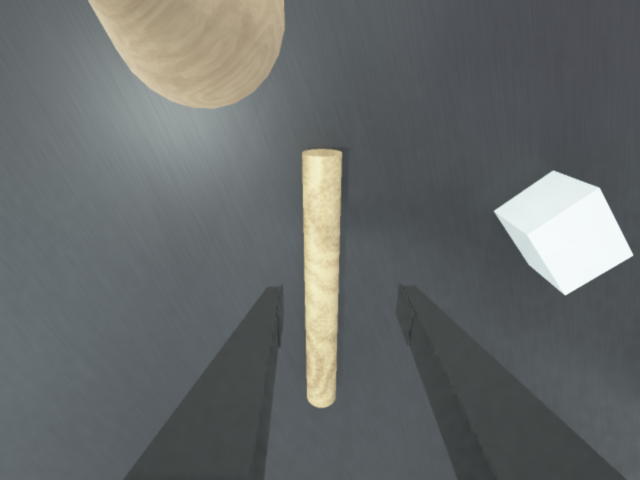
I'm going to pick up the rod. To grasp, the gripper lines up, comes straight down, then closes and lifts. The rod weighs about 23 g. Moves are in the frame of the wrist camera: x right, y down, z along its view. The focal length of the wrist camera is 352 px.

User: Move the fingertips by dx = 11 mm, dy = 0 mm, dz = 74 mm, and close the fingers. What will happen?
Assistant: A finger hits the rod on the way in.

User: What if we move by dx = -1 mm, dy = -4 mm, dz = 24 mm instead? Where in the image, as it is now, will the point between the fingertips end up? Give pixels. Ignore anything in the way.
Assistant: (334, 278)

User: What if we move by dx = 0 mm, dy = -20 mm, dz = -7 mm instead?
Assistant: (341, 239)

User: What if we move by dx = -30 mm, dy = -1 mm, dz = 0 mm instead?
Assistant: (249, 296)

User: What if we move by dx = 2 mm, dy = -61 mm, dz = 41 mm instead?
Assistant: (338, 149)

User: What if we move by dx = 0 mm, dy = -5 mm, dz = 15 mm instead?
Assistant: (338, 280)

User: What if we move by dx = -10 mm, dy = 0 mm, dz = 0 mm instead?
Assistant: (310, 299)

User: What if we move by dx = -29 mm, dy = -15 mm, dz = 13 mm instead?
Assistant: (261, 253)

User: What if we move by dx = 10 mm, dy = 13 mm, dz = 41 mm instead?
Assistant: (357, 313)
